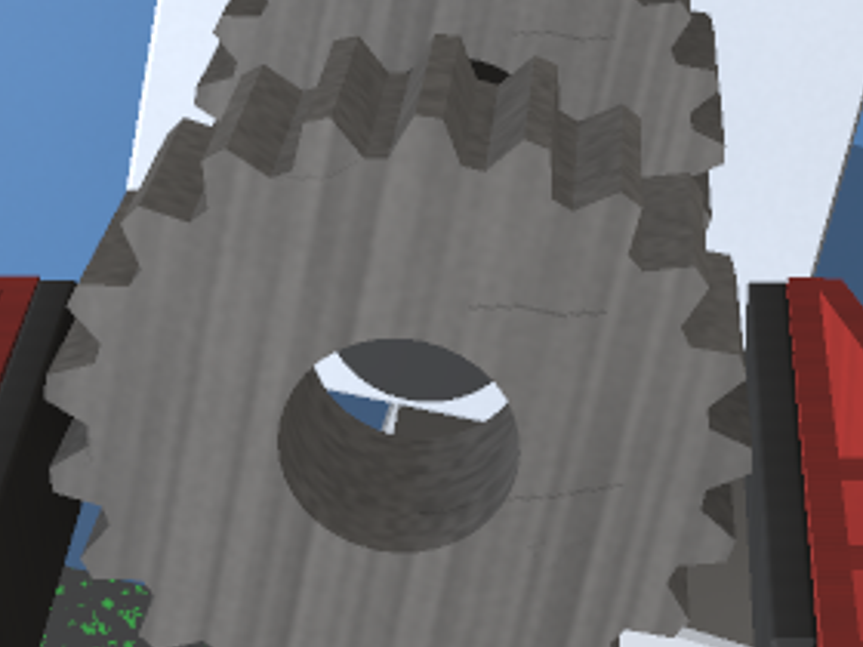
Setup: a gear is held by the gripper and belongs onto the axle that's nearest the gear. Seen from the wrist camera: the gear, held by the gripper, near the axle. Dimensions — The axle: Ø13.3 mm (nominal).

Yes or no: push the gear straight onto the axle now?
Yes. It's lined up and straight, so guide it straight on.
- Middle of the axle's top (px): x=425, y=310
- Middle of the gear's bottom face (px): x=419, y=340
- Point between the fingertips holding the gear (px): x=417, y=358
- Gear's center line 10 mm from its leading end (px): x=405, y=413
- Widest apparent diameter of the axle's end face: 206 px
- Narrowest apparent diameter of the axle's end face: 185 px
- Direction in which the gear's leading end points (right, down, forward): [0.01, -0.39, 0.92]
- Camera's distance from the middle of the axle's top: 15.2 cm
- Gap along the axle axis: 4 mm
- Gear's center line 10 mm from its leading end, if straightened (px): x=404, y=413
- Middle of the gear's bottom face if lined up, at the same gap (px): x=419, y=340
